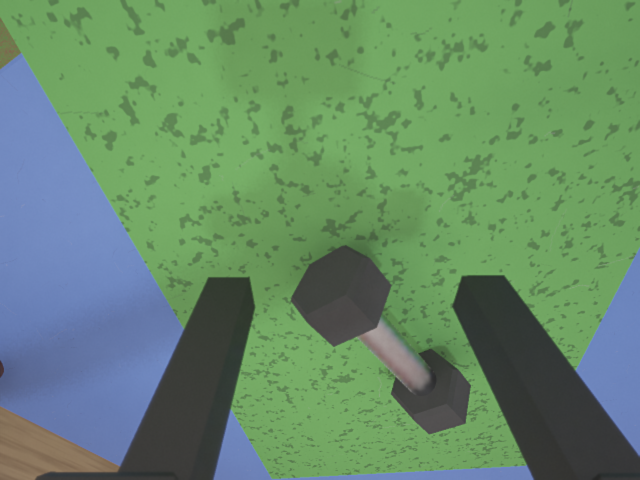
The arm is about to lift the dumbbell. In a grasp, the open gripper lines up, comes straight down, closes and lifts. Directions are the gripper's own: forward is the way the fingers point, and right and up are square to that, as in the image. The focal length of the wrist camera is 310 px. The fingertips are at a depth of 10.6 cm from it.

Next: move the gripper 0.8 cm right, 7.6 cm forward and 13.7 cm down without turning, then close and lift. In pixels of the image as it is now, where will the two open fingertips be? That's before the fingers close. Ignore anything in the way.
[305, 351] and [392, 350]

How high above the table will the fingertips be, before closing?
1.3 cm

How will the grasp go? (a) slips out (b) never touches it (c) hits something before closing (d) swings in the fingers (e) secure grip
c

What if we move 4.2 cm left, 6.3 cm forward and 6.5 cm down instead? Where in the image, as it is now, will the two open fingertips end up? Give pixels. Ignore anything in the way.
[218, 298] and [328, 297]

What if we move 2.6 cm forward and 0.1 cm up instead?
[264, 244] and [432, 243]

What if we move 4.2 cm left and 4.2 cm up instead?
[75, 175] and [331, 172]

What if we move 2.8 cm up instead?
[240, 219] and [477, 216]

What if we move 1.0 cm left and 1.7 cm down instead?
[232, 324] and [417, 324]

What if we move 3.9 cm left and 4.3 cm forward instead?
[186, 226] and [336, 225]

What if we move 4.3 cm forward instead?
[270, 224] and [421, 223]

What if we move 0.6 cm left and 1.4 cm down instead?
[241, 318] and [429, 317]
